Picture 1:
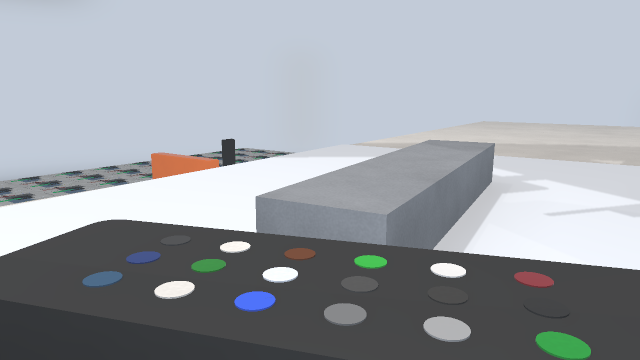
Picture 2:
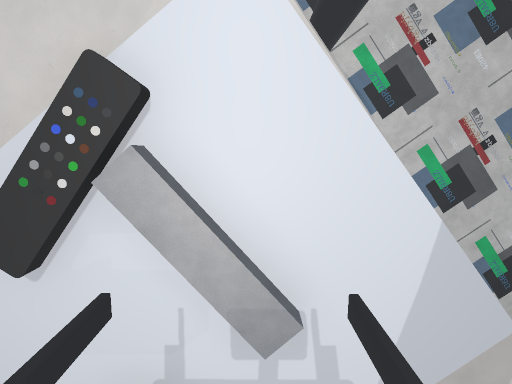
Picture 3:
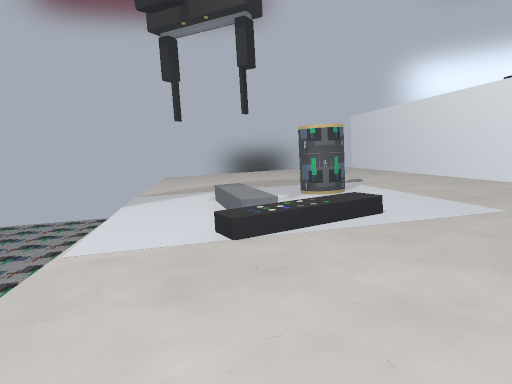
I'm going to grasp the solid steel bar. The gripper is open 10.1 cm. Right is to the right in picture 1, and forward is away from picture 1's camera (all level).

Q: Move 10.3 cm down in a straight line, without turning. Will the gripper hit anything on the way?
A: Yes
